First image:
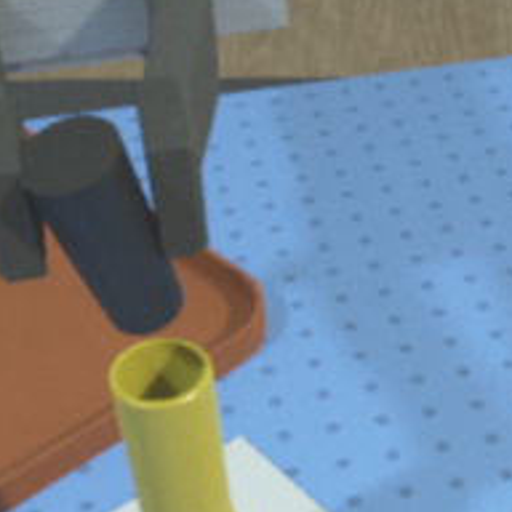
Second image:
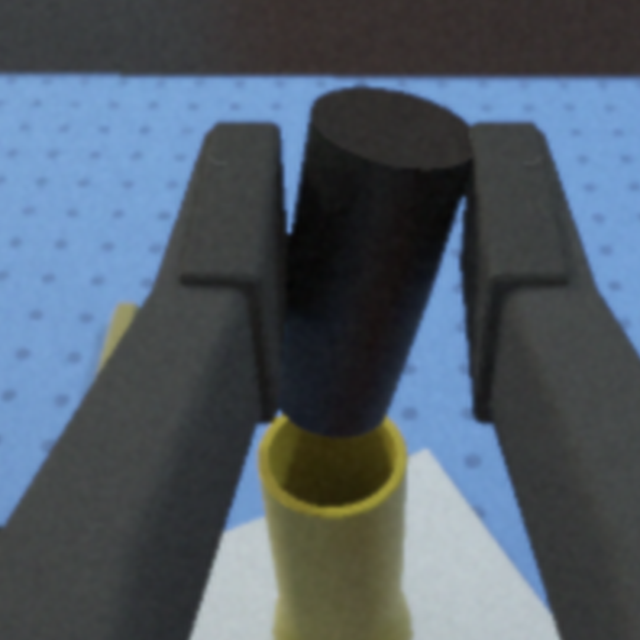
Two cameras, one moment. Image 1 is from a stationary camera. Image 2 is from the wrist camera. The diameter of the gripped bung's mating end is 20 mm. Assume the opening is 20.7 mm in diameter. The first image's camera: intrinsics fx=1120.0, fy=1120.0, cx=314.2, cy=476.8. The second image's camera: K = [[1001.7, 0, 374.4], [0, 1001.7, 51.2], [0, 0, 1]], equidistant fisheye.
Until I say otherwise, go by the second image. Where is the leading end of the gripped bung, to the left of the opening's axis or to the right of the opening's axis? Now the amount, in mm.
right, 0.2 mm
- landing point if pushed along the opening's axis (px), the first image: (157, 365)
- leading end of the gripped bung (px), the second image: (330, 395)
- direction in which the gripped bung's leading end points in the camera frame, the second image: [-0.20, 0.91, 0.37]
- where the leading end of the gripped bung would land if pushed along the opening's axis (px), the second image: (333, 465)
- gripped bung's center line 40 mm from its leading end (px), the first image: (78, 174)

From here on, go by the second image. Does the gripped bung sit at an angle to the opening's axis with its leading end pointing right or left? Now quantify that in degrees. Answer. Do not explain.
left, 12°

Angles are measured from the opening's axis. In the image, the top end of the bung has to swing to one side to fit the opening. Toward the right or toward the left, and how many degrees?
Toward the left, 12°
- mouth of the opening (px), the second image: (332, 454)
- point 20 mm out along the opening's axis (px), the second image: (328, 376)
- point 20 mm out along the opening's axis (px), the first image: (147, 303)

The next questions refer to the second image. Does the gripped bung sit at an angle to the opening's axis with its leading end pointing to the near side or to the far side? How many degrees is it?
near side, 9°

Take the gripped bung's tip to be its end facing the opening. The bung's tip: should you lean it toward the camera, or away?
away

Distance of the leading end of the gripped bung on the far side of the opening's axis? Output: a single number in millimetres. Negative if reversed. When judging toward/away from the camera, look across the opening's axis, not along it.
-2.1

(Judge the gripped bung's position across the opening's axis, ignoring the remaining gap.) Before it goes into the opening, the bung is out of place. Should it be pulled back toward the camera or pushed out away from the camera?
Pushed out
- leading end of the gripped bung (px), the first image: (146, 304)
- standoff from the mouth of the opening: 18.2 mm
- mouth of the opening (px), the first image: (160, 371)
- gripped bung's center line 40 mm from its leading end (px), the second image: (386, 160)

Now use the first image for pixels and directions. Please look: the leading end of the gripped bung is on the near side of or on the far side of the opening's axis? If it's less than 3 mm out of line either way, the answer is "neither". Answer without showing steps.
neither

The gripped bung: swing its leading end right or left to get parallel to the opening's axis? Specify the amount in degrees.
left, 12°
